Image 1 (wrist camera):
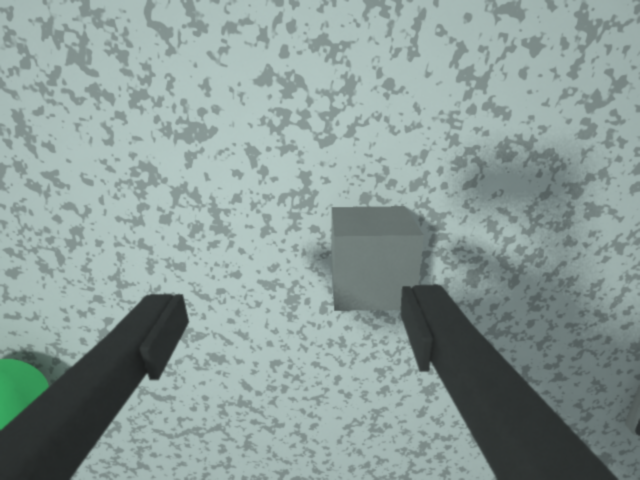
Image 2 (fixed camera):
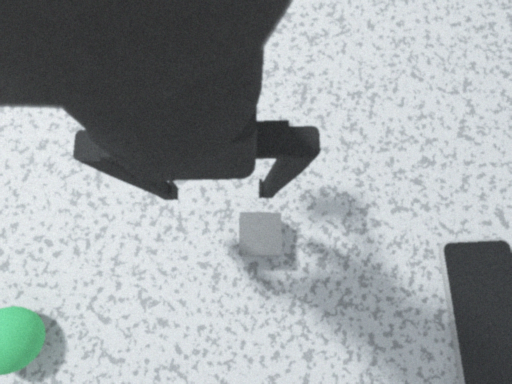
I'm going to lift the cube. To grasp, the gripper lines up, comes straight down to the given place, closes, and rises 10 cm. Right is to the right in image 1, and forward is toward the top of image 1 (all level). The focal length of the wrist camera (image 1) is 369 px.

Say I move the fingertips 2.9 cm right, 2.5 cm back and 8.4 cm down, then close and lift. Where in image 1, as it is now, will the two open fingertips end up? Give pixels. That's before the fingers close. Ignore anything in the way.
(302, 254) and (420, 250)

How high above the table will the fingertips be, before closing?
1.5 cm

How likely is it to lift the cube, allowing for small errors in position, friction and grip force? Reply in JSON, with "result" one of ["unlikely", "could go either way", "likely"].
{"result": "likely"}

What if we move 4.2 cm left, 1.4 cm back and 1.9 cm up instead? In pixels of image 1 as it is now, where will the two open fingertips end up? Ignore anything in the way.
(8, 395) and (247, 388)

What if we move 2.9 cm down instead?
(213, 261) and (384, 254)
